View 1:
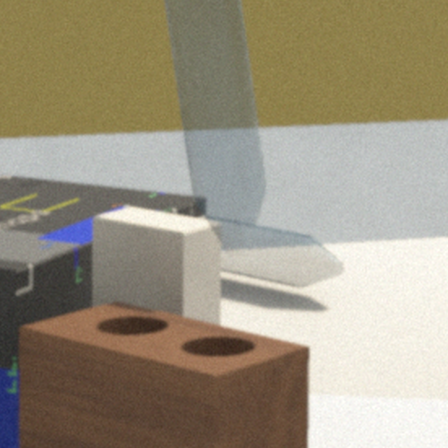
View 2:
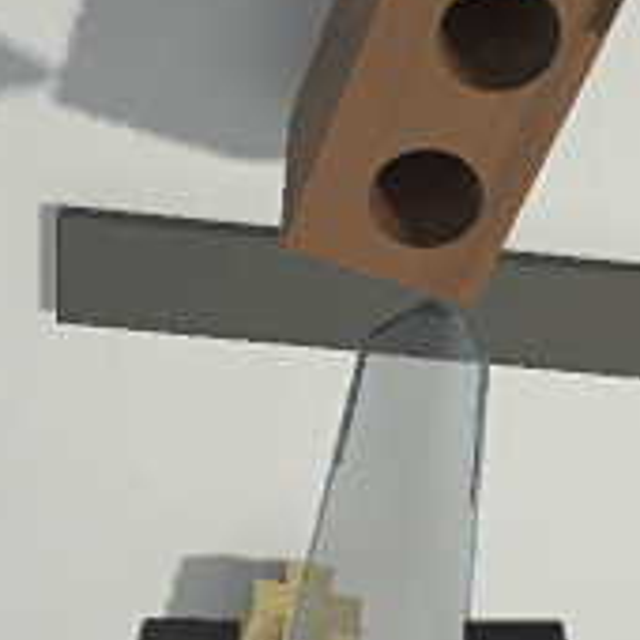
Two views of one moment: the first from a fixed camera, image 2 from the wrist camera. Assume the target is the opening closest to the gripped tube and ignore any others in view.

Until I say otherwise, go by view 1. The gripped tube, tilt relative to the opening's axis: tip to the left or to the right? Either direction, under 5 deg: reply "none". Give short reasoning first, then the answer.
Tip at (238, 255)
50 mm back along its center line: (210, 53)
If it were straight, that would be at (240, 47)
The difference has a component of 30.3 px to the left
At about 4.25 px/mm, that's 30.3 / 4.25 = 7.1 mm
Its back end leans asin(7.1 / 50) = 8° that way, so its tip points to the right
Answer: Right
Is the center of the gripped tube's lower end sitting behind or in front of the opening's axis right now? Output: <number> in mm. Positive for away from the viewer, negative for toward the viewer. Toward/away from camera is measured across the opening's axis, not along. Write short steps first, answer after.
View 1: tip at (238, 255), opening at (218, 346)
View 2: tip at (432, 312), opening at (425, 199)
Let g be the gap along the axis, d the offset away from view 1's camera, and s the offset to the right in view 1
s ≈ 4.8 mm
In view 1 it looks 21.4 mm out along the axis: 0.96 g + 0.27 d = 21.4
In view 2 it looks -0.7 mm across the axis (right is positive): 0.96 d + 0.28 s = -0.7
Solving: g = 22.9 mm, d = -2.1 mm
Answer: -2.1
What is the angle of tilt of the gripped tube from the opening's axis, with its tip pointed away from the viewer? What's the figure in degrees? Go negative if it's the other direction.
5
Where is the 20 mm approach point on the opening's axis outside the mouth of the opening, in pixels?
(218, 264)
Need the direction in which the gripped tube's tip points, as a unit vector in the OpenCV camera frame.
[0.11, 0.97, 0.19]
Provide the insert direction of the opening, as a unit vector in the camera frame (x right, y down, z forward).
[-0.02, 1.00, 0.09]
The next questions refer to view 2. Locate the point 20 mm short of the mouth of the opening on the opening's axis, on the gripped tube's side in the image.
(433, 270)
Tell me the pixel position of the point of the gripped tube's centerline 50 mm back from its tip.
(394, 541)
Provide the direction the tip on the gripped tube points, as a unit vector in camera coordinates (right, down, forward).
[0.15, -0.41, 0.90]
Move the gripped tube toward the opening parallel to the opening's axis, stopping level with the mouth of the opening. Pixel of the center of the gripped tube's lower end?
(424, 228)
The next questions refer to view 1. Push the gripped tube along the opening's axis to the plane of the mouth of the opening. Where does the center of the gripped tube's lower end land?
(238, 348)
